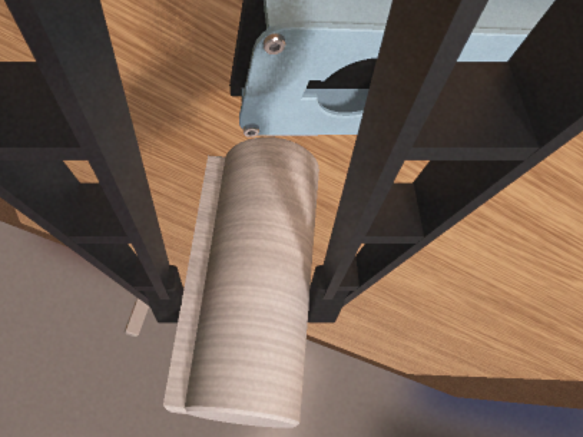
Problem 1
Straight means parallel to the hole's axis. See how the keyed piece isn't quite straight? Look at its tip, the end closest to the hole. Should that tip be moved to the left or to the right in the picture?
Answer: Left
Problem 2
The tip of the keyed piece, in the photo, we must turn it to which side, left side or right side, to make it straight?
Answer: left
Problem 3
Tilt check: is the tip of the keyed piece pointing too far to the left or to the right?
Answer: right
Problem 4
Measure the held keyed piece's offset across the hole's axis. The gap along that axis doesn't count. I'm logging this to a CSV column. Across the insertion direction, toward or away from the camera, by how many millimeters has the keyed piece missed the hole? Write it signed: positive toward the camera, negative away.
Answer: 19.1
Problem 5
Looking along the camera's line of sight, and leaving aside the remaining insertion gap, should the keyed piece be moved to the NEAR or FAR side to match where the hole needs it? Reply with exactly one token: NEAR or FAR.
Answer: FAR
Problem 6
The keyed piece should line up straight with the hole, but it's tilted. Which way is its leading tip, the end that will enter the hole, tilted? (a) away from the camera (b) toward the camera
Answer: a
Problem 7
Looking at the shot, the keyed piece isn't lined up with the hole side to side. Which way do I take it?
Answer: Right
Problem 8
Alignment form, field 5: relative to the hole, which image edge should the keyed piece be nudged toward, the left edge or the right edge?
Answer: Right edge
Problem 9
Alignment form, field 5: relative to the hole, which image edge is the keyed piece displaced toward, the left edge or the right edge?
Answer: Left edge
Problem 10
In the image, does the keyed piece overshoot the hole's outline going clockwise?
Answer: No.
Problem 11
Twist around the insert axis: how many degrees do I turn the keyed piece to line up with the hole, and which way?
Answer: 8°, clockwise
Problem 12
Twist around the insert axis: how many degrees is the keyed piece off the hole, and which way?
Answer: 8°, counterclockwise
